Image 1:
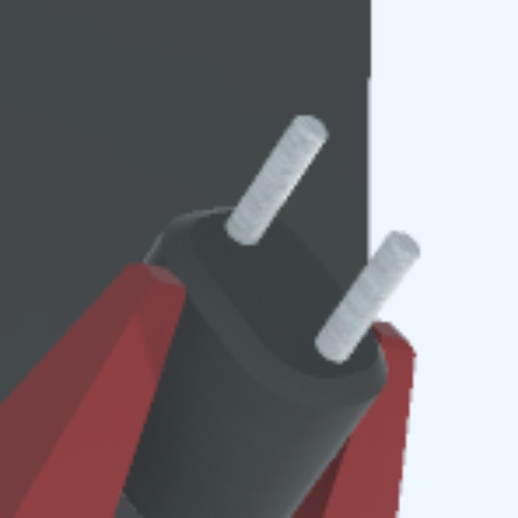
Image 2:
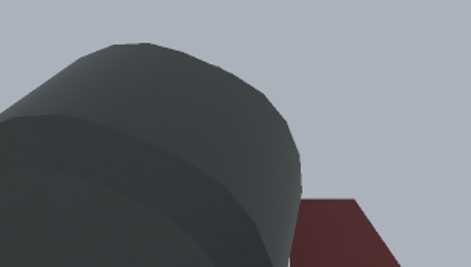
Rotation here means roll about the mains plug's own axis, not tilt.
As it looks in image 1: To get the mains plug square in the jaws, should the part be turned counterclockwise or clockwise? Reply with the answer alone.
clockwise

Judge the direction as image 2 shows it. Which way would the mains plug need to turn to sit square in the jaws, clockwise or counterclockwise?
counterclockwise

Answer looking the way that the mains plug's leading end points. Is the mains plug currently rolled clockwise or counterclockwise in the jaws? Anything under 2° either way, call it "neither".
clockwise

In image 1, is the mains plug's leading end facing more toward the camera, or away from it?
toward

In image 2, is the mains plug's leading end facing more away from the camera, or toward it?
away
